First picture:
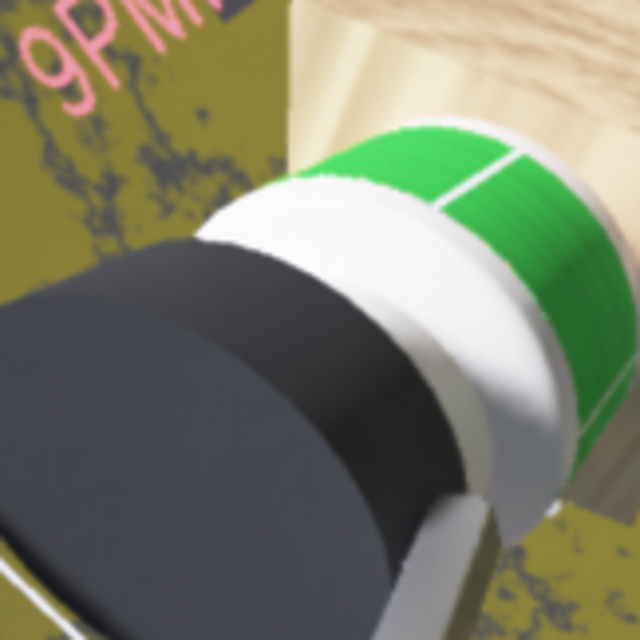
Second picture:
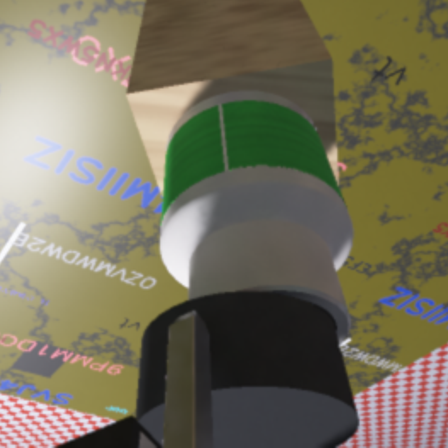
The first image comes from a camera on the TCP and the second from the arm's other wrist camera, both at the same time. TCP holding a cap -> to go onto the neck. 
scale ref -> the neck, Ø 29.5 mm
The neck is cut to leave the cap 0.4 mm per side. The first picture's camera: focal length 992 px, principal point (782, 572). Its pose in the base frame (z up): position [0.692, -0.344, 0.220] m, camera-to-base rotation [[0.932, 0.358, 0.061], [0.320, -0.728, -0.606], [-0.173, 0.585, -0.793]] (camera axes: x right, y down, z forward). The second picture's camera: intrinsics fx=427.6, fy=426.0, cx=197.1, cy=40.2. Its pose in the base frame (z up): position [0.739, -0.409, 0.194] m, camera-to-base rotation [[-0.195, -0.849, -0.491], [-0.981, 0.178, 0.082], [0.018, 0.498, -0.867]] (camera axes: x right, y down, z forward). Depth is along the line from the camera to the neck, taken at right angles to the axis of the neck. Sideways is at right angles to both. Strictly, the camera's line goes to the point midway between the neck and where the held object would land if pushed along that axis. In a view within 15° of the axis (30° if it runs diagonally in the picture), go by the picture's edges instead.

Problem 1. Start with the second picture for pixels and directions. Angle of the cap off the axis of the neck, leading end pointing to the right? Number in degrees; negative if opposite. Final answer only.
0

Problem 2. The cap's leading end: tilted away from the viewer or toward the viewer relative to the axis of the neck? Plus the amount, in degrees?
Toward, 2°

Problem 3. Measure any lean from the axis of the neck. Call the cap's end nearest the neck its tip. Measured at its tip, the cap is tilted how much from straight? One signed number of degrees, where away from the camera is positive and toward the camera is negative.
-2°

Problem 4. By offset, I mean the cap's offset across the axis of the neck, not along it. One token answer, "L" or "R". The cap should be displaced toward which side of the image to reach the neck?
R

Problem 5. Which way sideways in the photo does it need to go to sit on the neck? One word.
right
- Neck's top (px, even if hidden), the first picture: (270, 488)
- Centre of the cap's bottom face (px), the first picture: (276, 445)
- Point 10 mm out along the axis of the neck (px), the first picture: (197, 553)
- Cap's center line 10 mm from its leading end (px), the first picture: (195, 505)
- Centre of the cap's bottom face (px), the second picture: (238, 341)
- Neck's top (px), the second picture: (269, 335)
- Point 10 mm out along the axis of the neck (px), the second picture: (280, 403)
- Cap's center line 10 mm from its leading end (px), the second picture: (244, 411)
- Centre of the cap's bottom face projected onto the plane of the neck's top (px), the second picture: (238, 336)
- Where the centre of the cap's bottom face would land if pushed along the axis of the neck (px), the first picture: (282, 440)
